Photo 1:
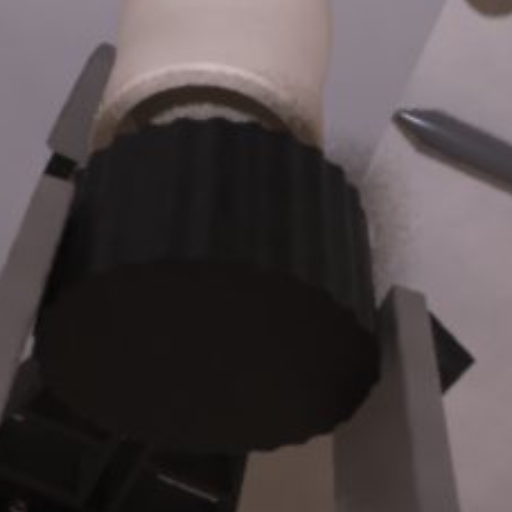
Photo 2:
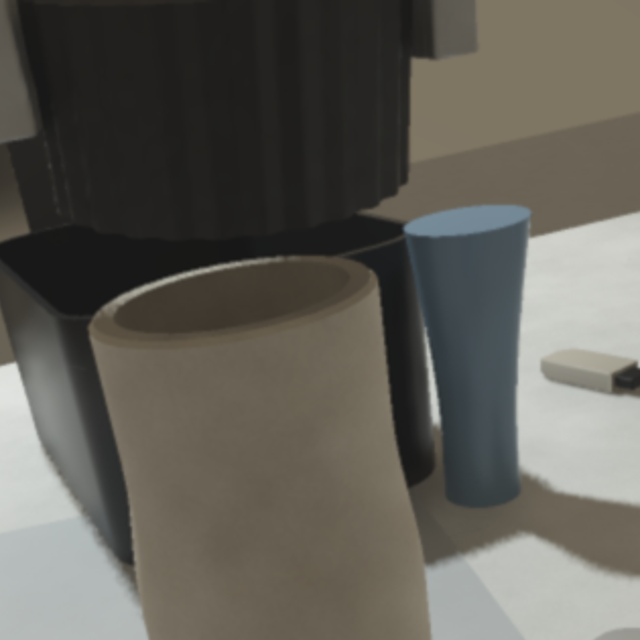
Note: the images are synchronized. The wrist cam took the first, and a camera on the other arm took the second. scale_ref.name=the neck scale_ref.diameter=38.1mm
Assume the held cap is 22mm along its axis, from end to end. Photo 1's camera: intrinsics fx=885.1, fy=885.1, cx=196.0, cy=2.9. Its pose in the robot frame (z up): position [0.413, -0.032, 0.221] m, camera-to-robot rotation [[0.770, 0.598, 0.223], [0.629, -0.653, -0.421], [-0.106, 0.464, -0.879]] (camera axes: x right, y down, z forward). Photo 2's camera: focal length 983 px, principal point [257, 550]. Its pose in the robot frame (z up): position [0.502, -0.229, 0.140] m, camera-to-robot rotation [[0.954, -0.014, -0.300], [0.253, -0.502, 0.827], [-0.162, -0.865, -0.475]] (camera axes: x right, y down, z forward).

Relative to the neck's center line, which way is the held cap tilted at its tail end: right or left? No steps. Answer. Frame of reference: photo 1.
right
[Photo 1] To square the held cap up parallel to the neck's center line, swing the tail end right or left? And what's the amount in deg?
left, 3 deg
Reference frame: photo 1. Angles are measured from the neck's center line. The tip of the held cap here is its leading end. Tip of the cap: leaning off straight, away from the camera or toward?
Toward
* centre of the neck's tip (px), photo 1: [204, 166]
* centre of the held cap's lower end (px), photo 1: [213, 225]
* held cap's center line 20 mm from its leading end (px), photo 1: [205, 349]
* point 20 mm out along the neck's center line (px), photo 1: [190, 256]
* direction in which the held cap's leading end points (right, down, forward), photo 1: [0.07, -0.59, 0.80]
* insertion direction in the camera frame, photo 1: [0.11, -0.46, 0.88]
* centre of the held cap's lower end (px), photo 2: [231, 181]
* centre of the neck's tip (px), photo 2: [230, 294]
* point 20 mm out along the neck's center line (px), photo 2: [201, 130]
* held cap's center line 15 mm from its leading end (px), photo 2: [220, 48]
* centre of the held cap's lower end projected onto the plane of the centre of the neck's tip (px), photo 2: [249, 289]
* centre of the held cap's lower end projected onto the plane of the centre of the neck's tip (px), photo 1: [221, 167]
